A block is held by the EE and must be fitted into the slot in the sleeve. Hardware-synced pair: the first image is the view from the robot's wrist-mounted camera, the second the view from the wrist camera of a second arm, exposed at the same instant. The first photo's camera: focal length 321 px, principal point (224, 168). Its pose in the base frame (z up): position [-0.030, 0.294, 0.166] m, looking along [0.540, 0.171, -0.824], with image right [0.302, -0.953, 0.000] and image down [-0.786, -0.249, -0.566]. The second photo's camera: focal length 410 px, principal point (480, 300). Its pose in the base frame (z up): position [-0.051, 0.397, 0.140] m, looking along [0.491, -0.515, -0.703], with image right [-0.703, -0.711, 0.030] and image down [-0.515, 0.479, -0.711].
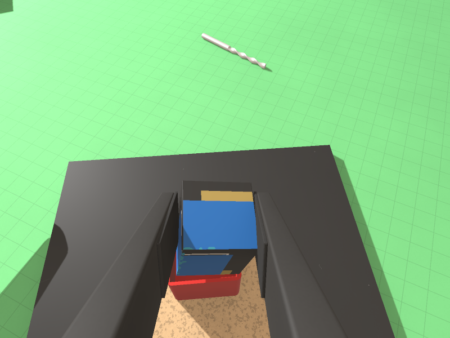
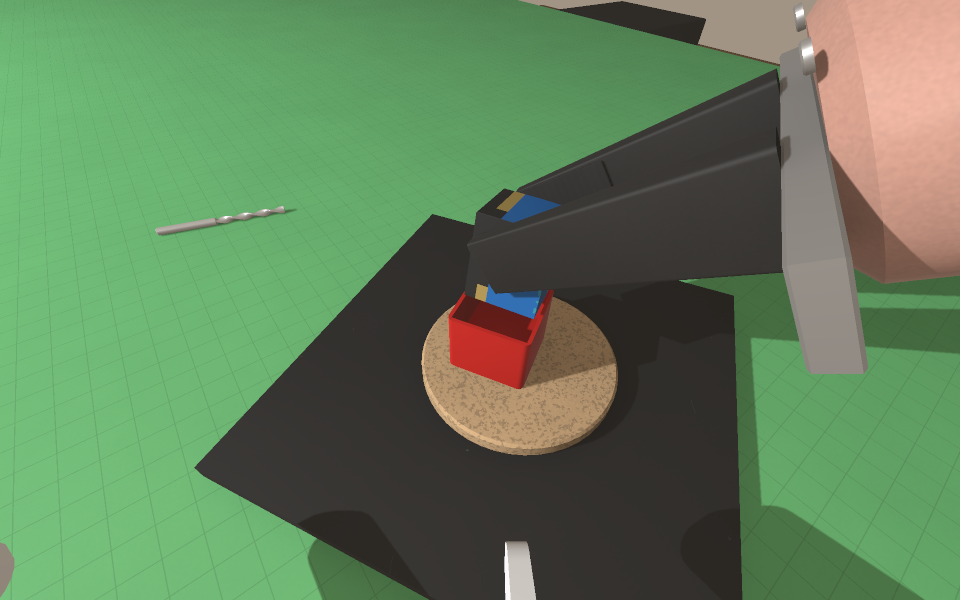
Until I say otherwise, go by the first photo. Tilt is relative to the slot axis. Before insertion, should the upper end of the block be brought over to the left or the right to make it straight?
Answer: left
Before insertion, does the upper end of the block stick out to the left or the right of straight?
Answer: right
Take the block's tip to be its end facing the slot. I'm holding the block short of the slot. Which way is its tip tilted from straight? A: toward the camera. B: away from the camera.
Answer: B
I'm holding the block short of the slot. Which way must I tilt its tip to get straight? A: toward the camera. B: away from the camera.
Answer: A
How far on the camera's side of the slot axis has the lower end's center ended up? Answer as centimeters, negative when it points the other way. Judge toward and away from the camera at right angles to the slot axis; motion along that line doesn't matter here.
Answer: +0.17
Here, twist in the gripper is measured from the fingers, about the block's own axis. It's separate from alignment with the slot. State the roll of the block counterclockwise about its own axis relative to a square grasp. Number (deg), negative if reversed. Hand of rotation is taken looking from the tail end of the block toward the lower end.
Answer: +4
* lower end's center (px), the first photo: (206, 244)
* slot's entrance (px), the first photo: (202, 246)
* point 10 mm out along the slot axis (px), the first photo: (201, 237)
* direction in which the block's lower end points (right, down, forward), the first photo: [-0.19, 0.53, 0.82]
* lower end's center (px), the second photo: (510, 289)
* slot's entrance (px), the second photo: (502, 303)
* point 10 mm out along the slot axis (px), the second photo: (504, 282)
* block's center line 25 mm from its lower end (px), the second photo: (525, 222)
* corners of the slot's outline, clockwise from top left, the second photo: (482, 270), (550, 290), (527, 343), (451, 317)
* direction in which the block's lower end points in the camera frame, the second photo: [-0.14, 0.80, 0.58]
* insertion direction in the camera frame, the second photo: [-0.03, 0.71, 0.70]
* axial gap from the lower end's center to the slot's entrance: 0.59 cm
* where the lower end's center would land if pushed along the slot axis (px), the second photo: (508, 301)
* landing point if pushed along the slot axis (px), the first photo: (207, 249)
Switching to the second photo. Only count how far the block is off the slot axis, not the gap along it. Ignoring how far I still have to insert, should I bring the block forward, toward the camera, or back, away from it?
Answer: I should bring it forward.
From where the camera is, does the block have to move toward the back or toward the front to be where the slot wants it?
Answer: front
